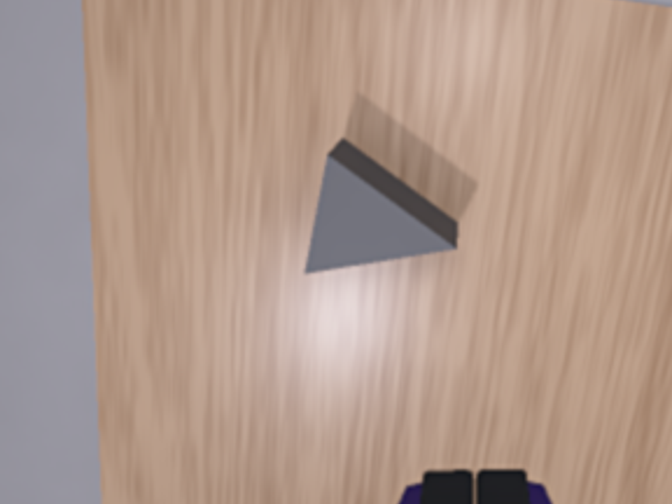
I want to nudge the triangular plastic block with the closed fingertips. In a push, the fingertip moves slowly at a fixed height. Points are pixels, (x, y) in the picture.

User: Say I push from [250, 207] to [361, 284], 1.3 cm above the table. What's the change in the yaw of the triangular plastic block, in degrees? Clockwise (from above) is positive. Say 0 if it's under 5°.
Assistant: -51
